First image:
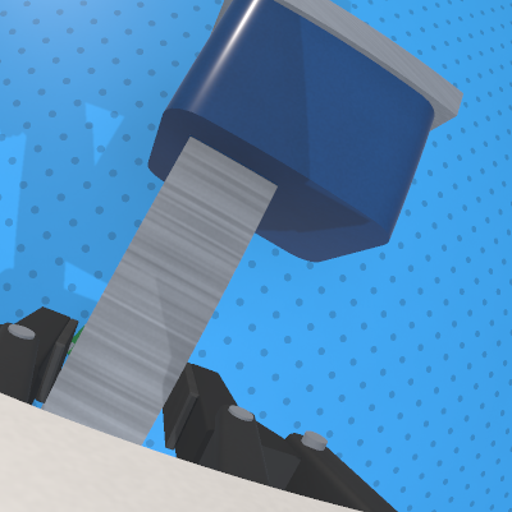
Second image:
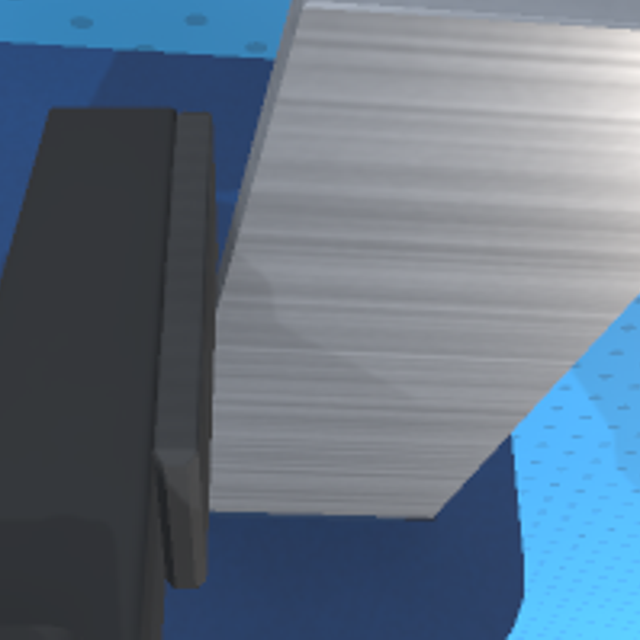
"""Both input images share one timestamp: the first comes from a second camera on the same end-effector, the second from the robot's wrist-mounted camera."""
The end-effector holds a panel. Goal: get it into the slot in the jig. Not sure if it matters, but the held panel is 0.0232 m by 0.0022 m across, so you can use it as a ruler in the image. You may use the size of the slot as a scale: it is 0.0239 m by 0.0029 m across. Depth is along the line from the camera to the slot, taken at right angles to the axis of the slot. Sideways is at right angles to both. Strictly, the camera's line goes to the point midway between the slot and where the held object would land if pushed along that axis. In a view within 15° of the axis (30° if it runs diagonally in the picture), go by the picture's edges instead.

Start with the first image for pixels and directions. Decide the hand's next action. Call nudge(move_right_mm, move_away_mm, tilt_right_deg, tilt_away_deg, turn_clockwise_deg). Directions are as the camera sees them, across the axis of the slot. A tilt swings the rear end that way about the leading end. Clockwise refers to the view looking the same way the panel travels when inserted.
nudge(0.0, 0.1, 0, 0, 0)
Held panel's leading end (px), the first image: (233, 161)
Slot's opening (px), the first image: (233, 161)
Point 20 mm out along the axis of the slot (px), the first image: (194, 235)
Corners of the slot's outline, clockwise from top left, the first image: (189, 134), (280, 185), (276, 188), (187, 138)
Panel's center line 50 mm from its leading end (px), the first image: (129, 355)
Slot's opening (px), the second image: (297, 500)
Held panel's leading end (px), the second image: (297, 500)
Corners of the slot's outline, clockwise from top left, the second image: (157, 477), (433, 486), (435, 522), (155, 514)
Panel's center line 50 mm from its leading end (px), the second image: (423, 284)
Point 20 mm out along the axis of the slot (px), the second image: (335, 433)
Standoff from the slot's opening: 0.2 mm
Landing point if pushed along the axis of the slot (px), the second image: (297, 500)
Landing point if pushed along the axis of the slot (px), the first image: (234, 161)
